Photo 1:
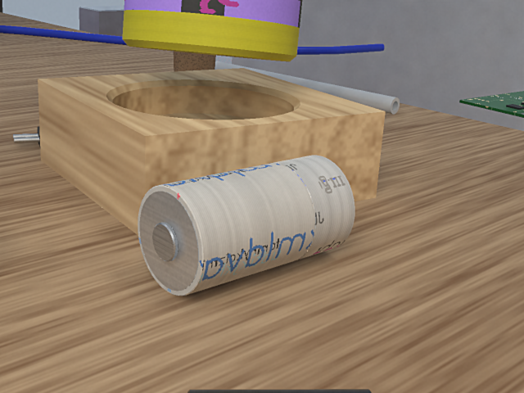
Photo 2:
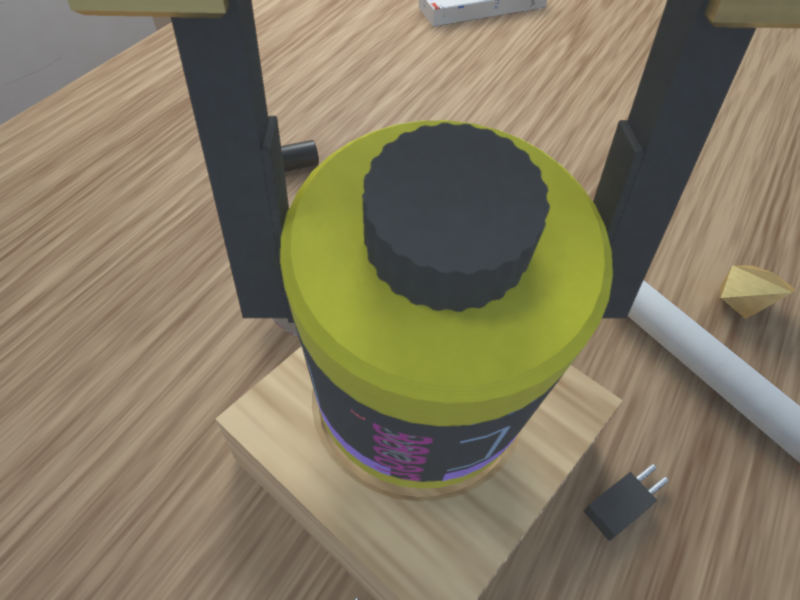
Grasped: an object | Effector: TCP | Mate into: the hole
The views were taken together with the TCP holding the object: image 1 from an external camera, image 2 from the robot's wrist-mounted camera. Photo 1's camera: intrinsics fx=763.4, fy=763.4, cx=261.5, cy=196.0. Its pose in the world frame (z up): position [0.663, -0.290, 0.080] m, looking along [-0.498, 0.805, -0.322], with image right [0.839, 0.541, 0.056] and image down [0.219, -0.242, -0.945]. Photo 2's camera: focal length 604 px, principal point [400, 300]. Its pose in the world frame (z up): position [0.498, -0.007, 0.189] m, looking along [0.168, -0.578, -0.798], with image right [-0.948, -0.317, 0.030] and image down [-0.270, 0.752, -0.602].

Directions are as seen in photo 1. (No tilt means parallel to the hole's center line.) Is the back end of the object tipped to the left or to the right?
right
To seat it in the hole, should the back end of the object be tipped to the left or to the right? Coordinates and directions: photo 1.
left
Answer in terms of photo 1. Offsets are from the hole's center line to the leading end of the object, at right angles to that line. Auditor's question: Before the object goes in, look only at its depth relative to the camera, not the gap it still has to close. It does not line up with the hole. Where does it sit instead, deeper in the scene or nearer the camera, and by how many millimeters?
Deeper in the scene, 3.6 mm
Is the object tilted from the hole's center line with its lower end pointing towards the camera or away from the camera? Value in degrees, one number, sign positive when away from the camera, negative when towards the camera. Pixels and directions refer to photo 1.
-8.9
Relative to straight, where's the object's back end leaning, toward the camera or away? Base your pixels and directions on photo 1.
It's leaning away from the camera.
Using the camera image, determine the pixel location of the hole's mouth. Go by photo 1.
[204, 97]
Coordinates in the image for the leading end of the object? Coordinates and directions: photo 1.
[209, 54]
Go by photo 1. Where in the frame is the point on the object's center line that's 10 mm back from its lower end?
[212, 22]
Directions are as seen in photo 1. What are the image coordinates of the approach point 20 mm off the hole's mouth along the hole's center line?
[206, 35]
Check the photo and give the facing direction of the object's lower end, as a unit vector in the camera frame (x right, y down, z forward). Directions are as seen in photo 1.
[-0.09, 0.98, 0.17]
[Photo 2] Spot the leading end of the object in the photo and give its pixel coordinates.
[421, 383]
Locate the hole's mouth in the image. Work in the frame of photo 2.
[418, 395]
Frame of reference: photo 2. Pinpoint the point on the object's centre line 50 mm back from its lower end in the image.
[436, 299]
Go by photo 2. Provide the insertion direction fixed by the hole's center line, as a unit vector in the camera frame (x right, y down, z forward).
[-0.03, 0.60, 0.80]
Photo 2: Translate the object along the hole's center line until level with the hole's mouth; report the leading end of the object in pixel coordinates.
[418, 406]
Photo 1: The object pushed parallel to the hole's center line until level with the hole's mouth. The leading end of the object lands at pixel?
[208, 95]
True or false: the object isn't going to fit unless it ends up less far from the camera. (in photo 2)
False
